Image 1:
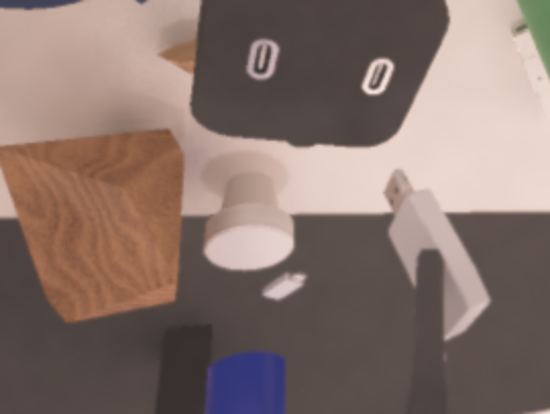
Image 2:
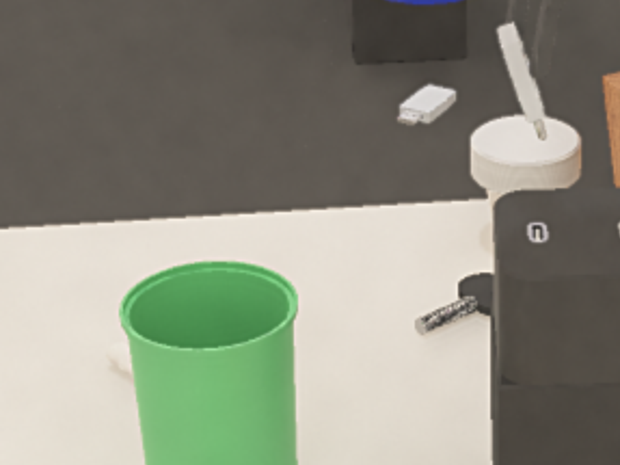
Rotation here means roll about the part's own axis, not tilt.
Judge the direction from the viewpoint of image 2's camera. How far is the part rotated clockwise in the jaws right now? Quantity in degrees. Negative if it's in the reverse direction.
19
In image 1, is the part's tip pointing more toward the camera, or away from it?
Away
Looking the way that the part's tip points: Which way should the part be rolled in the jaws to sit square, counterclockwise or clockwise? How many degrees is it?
Counterclockwise, 19°
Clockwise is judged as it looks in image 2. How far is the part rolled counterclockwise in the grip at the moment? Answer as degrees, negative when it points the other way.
-19
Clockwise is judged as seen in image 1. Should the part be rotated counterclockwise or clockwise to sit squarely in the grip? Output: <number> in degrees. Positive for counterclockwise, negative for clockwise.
19
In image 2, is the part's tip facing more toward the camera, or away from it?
Away
